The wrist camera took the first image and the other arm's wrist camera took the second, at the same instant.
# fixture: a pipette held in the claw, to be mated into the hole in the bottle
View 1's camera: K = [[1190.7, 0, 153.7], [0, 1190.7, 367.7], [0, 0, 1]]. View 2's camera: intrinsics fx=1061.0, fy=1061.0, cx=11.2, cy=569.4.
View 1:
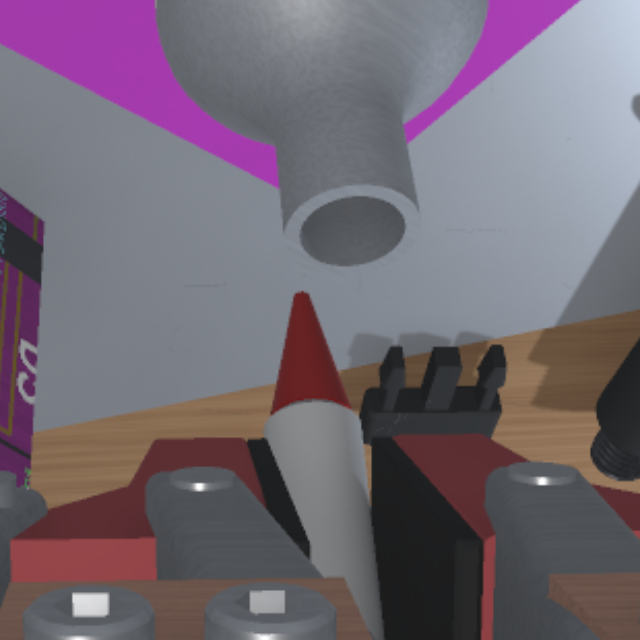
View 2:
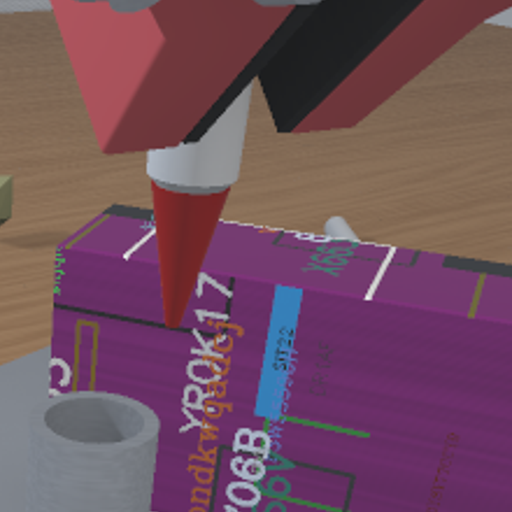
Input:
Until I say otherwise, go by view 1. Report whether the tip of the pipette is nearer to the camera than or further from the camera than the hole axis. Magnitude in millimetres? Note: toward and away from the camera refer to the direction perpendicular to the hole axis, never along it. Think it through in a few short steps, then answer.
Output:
View 1: tip at (301, 296), hole at (352, 232)
View 2: tip at (172, 325), hole at (94, 419)
Let g be the gap along the axis, d the offset away from view 1's camera, and s the offset to the right in view 1
s ≈ -6.3 mm
In view 1 it looks 5.8 mm out along the axis: 0.76 g + 0.65 d + 0.02 s = 5.8
In view 2 it looks 7.9 mm across the axis (right is positive): -0.68 d - 0.73 s = 7.9
Solving: g = 11.9 mm, d = -4.9 mm
Answer: Nearer, 4.9 mm
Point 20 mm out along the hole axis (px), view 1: (372, 377)
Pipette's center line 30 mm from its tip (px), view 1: (322, 555)
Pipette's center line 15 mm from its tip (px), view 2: (190, 188)
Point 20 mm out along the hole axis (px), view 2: (106, 253)
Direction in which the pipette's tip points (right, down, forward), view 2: [-0.04, 0.82, 0.57]
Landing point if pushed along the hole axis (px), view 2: (161, 421)
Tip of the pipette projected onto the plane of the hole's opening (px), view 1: (292, 211)
